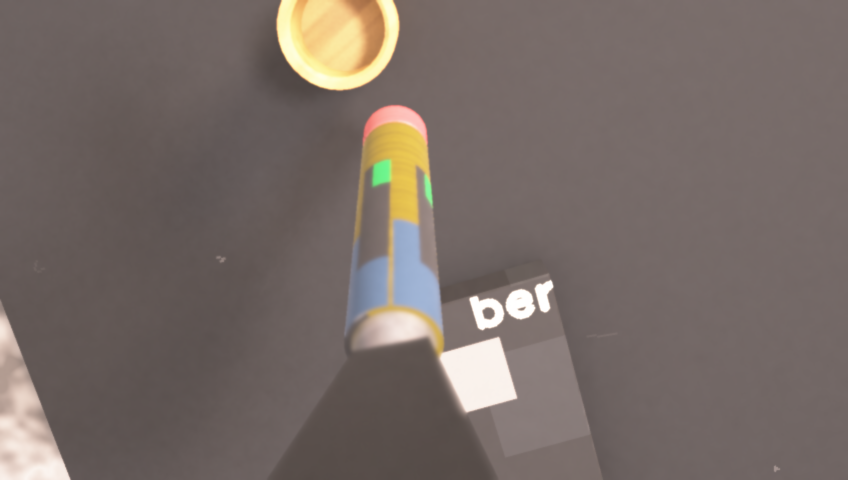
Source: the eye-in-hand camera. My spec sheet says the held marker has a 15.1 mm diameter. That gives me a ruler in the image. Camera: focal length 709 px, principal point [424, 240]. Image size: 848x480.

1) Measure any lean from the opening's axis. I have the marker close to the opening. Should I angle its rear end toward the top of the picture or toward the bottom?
Top
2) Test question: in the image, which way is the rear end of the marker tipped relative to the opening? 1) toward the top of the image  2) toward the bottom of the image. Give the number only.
2
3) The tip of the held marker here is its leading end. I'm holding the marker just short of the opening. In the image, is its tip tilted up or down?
Up
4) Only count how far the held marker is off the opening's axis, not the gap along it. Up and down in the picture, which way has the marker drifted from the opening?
Down
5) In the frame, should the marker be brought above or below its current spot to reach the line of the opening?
Above
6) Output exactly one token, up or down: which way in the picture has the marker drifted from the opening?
down
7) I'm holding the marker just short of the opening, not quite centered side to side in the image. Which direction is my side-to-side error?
Rightward.
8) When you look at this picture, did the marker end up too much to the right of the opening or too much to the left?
right
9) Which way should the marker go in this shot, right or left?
It should go left.
